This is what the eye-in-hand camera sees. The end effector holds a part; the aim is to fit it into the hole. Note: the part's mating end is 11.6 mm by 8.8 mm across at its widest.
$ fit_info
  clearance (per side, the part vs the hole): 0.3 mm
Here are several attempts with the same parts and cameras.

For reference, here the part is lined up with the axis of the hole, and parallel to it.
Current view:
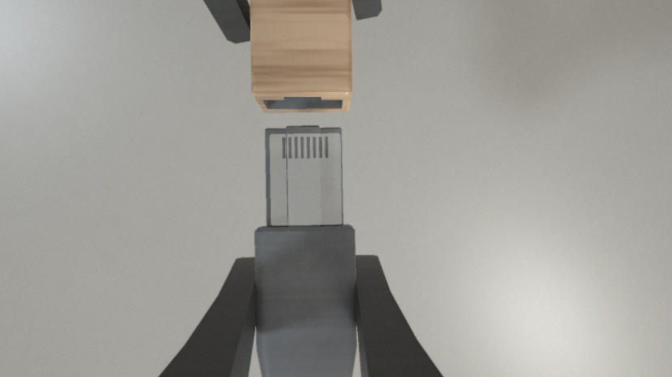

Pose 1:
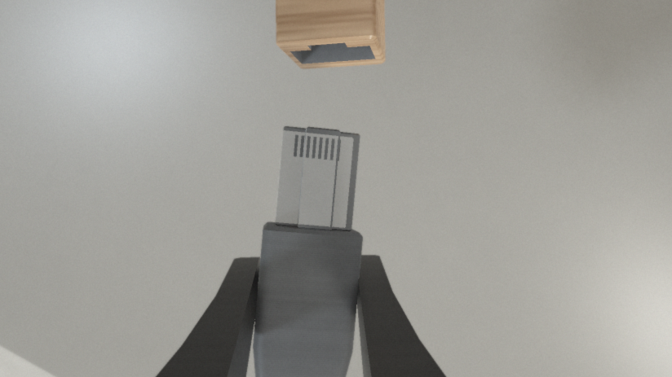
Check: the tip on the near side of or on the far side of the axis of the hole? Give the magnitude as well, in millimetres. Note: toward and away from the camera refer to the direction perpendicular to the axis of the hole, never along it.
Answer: 1 mm to the far side
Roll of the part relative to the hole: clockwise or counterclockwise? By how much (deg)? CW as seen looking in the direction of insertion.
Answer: 18° clockwise
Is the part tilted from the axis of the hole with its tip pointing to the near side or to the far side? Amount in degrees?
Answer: 2° to the near side

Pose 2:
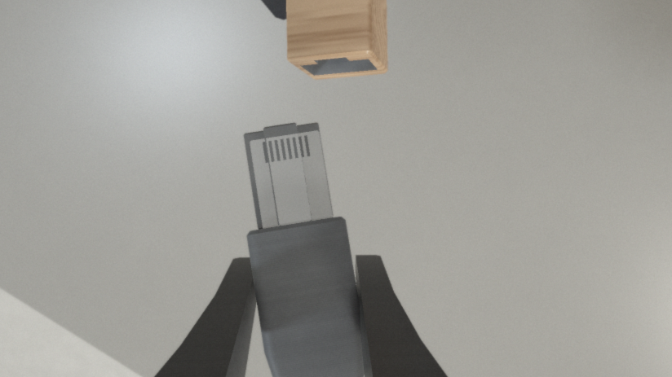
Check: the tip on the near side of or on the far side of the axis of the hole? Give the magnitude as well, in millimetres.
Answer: 8 mm to the near side
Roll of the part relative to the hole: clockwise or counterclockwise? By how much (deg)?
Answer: 18° clockwise
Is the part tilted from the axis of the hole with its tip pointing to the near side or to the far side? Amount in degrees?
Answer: 3° to the far side

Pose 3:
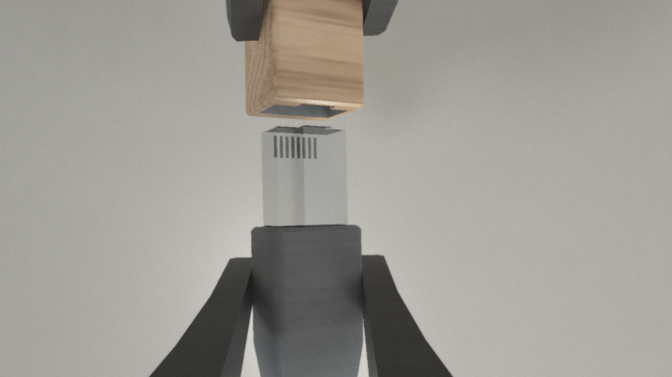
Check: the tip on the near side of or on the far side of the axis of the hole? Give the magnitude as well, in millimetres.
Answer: 0 mm
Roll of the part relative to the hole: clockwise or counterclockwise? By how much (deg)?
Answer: 0°
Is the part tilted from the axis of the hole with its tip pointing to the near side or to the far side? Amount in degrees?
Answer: 0°

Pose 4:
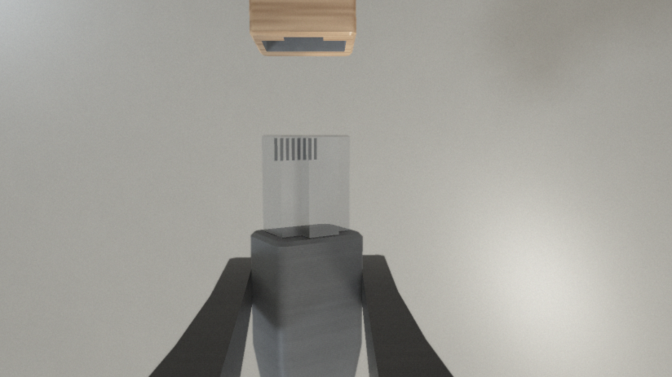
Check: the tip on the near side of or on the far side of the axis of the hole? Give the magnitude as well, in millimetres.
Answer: 0 mm
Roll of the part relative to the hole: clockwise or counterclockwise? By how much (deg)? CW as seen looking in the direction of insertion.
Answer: 30° clockwise
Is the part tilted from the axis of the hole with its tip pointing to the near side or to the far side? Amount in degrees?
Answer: 4° to the near side
